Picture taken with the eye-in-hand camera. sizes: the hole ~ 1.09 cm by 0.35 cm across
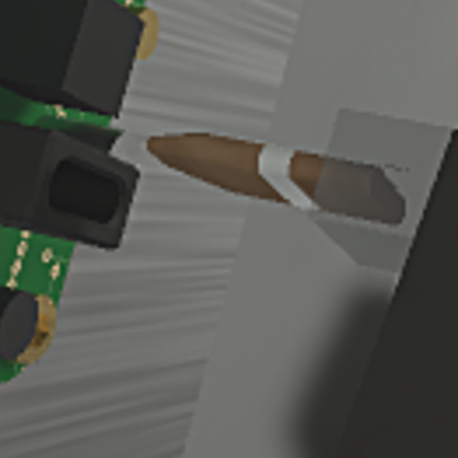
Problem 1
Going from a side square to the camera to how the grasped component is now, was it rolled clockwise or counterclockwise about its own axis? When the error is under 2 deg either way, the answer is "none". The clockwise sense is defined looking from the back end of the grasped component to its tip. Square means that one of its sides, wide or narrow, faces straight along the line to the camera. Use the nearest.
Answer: clockwise
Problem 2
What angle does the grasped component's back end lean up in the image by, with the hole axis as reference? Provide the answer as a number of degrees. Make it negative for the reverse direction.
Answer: 0.1
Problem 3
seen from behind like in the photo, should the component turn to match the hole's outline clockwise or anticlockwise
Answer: anticlockwise
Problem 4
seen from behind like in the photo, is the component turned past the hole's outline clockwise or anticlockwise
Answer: clockwise
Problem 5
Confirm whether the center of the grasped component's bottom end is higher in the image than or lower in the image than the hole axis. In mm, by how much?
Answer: 4.1 mm higher
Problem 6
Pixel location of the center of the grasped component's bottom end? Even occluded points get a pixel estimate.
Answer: (159, 151)
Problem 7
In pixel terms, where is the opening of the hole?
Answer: (89, 194)
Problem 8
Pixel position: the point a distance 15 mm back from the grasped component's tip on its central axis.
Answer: (346, 189)
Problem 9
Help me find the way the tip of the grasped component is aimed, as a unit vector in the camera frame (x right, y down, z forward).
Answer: [-0.95, -0.16, 0.26]
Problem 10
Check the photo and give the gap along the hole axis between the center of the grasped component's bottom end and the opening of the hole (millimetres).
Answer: 4.5
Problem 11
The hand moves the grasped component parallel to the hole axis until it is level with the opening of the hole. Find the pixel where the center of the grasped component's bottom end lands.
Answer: (105, 141)
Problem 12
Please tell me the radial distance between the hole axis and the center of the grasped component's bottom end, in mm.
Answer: 4.2
